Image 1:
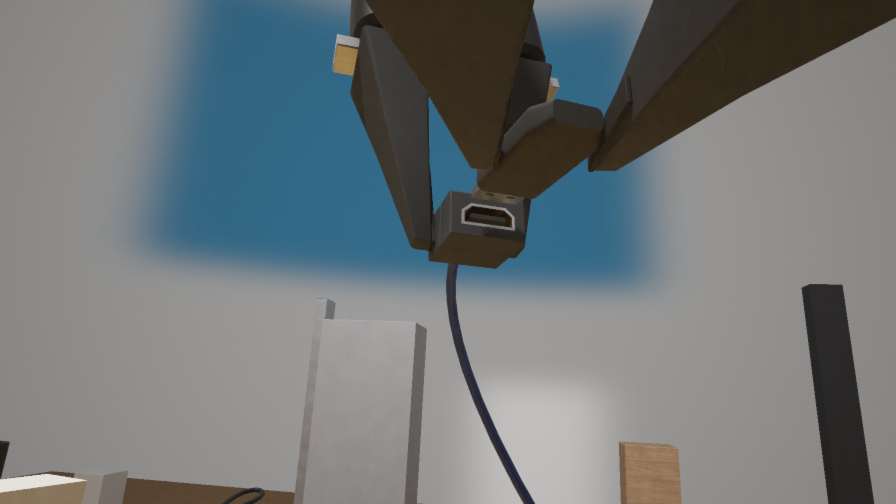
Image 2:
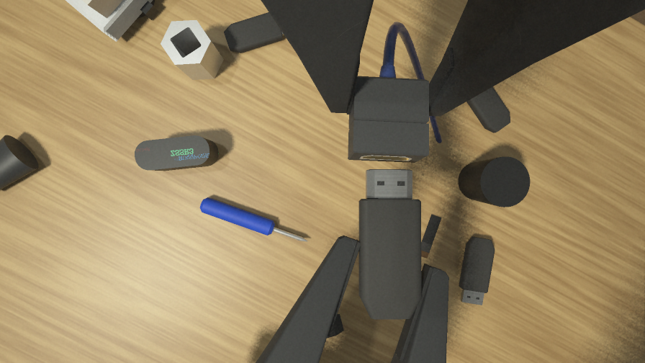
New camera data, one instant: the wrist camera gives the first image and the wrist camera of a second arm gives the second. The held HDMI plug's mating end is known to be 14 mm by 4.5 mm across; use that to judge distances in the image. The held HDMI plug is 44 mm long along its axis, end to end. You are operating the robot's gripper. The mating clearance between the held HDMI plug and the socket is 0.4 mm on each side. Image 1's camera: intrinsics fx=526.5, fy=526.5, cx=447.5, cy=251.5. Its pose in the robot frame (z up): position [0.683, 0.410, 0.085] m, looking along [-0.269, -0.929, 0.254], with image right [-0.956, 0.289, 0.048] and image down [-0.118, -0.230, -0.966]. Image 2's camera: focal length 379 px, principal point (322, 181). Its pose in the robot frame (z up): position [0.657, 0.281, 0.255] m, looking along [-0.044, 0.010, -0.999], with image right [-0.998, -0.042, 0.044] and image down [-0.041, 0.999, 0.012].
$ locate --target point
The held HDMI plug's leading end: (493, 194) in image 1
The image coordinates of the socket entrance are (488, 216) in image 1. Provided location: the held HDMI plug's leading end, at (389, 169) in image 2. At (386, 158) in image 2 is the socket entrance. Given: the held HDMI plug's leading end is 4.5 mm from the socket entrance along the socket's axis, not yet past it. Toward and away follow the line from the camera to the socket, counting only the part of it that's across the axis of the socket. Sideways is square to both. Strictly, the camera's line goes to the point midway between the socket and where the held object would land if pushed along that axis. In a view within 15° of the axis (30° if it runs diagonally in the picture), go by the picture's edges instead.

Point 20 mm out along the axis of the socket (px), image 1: (516, 184)
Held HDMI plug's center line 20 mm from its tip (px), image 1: (525, 164)
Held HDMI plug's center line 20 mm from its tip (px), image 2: (389, 235)
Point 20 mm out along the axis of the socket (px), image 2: (385, 220)
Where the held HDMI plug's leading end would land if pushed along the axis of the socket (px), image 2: (389, 155)
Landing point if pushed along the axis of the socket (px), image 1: (488, 201)

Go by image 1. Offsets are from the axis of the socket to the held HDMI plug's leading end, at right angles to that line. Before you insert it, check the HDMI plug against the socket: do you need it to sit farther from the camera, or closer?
Closer

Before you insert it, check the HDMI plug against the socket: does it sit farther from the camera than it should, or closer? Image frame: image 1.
Farther

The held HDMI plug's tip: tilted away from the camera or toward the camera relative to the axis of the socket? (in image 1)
Away

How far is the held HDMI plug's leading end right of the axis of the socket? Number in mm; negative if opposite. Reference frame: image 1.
-2.9

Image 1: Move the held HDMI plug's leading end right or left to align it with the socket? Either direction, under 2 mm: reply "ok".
Right

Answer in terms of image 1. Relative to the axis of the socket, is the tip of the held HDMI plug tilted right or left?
Left
